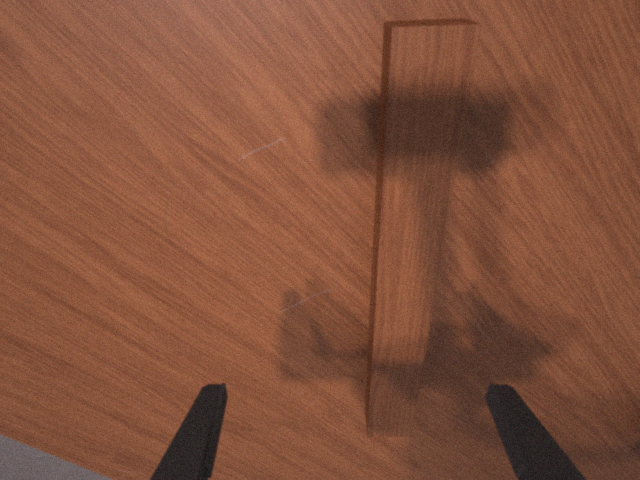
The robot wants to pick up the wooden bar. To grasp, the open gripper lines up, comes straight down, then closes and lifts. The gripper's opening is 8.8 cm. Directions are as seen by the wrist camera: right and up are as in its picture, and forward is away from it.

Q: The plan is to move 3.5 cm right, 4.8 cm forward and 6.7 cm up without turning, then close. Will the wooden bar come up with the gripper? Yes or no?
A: No

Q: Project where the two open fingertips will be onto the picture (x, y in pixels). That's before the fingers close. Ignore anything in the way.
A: [328, 204] and [518, 205]

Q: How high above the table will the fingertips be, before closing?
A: 2.7 cm
